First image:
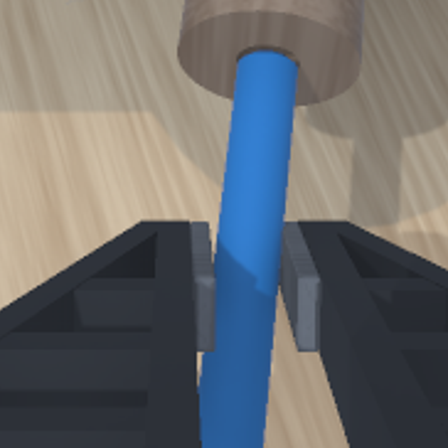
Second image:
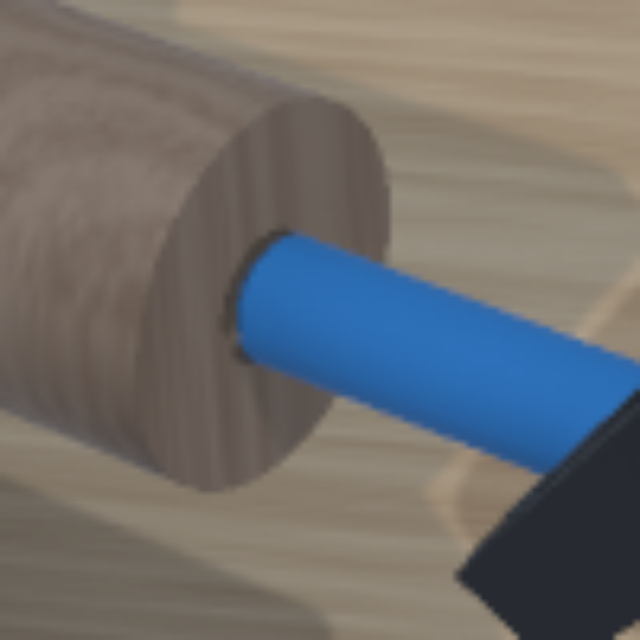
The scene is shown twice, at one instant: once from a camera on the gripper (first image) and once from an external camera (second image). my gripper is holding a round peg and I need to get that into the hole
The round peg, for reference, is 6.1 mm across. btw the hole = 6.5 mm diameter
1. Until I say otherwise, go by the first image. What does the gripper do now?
It's lined up and straight, so push it straight in.
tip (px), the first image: (268, 62)
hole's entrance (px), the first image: (268, 62)
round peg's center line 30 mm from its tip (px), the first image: (237, 348)
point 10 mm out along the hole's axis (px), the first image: (259, 149)
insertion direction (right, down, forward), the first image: [0.13, -0.87, 0.48]
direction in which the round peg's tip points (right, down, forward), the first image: [0.13, -0.87, 0.48]
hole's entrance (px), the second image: (266, 296)
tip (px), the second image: (268, 294)
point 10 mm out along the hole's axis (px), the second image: (443, 364)
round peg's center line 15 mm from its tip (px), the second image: (537, 398)
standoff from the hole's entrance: 0.2 mm
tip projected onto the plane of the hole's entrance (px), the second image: (266, 293)
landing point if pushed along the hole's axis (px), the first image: (268, 61)
